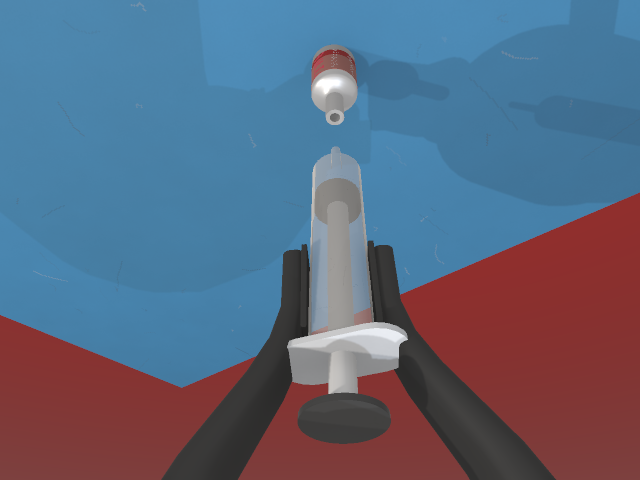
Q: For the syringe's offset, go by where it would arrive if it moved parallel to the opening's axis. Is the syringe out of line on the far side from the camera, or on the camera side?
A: On the camera side, 3.6 mm.

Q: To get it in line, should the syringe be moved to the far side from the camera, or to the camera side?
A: To the far side from the camera, 3.6 mm.

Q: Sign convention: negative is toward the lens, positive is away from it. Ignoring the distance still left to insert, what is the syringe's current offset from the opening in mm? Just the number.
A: -3.6

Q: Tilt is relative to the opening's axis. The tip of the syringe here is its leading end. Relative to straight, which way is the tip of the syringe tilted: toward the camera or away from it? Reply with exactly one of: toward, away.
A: away
